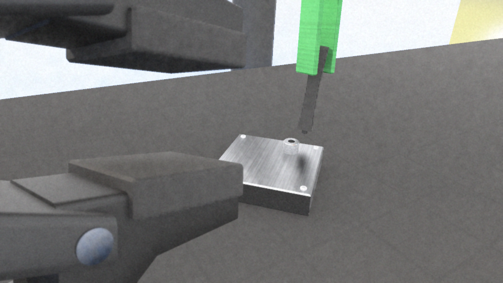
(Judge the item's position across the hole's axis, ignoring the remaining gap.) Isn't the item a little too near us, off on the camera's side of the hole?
No

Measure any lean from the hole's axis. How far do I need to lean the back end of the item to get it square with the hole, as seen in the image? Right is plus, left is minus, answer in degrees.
-4.4°

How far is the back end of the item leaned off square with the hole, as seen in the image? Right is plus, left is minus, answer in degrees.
4.4°

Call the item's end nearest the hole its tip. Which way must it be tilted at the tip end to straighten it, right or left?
right

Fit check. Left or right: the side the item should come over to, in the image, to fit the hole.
Left

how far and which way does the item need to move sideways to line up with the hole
9.1 mm left

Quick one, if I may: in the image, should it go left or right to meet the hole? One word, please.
left
